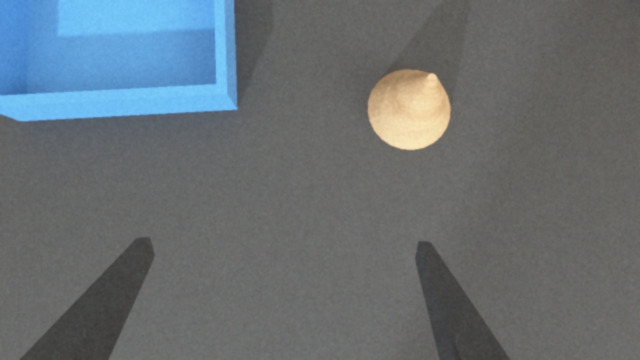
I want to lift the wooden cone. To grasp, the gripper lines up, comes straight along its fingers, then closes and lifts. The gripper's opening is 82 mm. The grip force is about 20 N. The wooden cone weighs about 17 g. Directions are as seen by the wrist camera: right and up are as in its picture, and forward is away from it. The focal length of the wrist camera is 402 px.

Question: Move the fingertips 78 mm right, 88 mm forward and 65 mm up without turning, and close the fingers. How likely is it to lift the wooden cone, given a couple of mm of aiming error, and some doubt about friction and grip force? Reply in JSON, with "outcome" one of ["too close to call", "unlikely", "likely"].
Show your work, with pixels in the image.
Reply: Open fingertips: [370, 95] and [524, 98]
Their height above the table: 13 mm
Way in: clear.
The fingers overlap it by 22 mm from their tips.
Width at the pads: 36 mm
Once gripped, the pads press on it about 25° from head-on.
Weight: about 17 g
Center of mass: [414, 101]
The pads can hold that.
Answer: {"outcome": "likely"}

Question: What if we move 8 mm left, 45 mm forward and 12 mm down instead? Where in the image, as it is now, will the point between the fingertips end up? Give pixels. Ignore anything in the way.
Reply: [276, 257]

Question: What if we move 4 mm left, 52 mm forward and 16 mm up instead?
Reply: [285, 191]

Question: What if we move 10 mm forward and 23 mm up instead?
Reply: [287, 172]

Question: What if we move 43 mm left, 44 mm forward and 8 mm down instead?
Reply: [191, 249]

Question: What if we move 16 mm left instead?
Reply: [232, 247]

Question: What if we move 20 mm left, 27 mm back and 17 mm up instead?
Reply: [191, 196]

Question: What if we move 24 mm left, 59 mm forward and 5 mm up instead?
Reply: [244, 214]

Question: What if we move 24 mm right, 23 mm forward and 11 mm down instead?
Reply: [356, 267]
